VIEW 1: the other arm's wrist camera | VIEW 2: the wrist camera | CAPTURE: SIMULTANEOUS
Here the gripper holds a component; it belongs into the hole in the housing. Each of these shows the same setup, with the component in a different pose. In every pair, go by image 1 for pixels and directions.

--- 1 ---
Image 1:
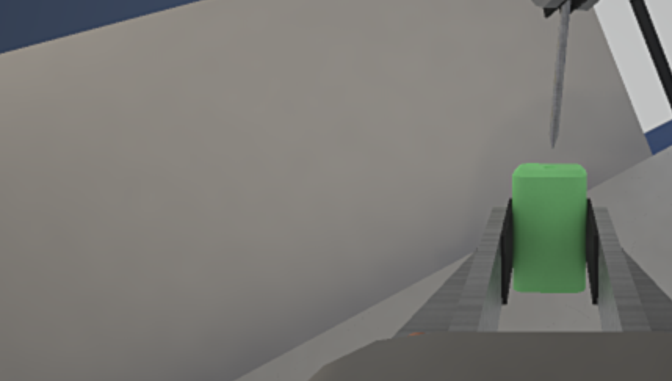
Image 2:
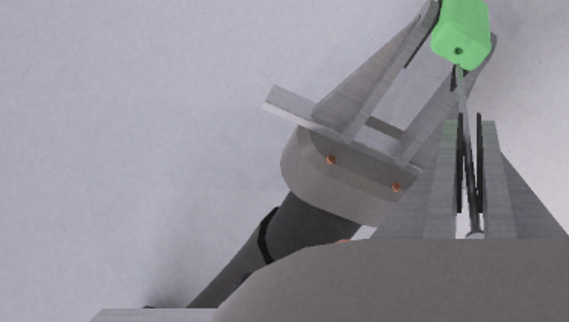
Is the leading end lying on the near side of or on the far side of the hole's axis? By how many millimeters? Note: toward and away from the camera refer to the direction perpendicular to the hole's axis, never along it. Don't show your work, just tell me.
1.3 mm to the near side
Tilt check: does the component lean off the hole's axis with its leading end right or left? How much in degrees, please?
4.9° left
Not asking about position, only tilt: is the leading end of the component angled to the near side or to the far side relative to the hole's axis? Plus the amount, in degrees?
0.4° to the near side
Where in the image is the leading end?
(552, 148)
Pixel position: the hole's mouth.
(549, 167)

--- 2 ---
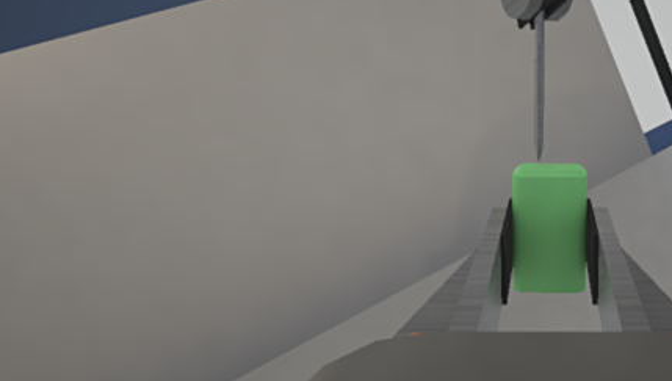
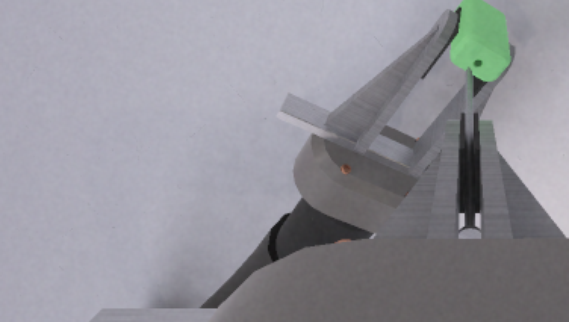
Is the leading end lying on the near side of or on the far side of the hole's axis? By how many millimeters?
1.9 mm to the near side
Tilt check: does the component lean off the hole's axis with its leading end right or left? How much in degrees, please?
0.1° left
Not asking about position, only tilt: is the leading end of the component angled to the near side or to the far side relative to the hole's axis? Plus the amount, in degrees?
0.3° to the near side
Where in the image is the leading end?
(538, 161)
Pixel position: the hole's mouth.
(549, 167)
